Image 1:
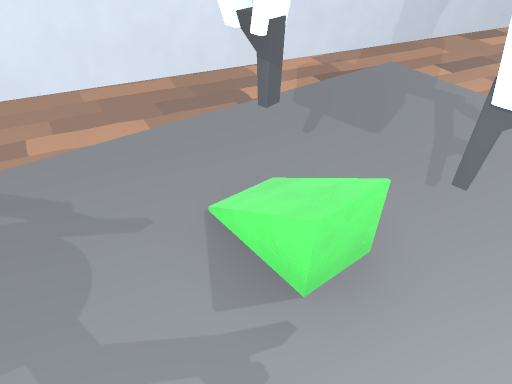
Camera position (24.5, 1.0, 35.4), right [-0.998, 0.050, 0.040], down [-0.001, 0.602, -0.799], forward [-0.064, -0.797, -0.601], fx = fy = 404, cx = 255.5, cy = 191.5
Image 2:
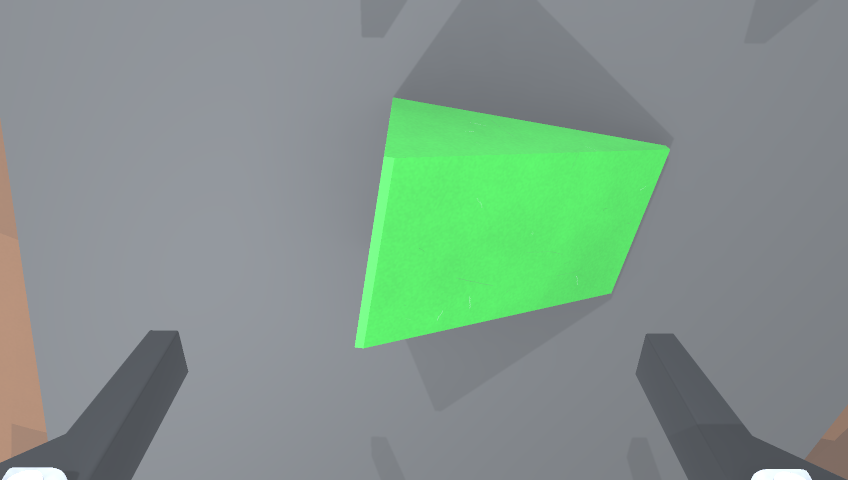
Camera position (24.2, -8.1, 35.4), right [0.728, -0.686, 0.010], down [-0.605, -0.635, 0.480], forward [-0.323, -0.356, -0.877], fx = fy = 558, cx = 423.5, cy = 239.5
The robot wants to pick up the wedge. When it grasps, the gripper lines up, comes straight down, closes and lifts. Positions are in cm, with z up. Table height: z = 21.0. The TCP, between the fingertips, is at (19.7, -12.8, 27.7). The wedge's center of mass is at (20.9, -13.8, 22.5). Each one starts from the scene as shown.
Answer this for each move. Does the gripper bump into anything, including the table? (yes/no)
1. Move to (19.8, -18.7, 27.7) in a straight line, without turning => no
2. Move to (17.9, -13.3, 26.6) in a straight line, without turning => no
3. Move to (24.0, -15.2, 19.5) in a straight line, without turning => yes
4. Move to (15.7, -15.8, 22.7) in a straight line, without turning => no
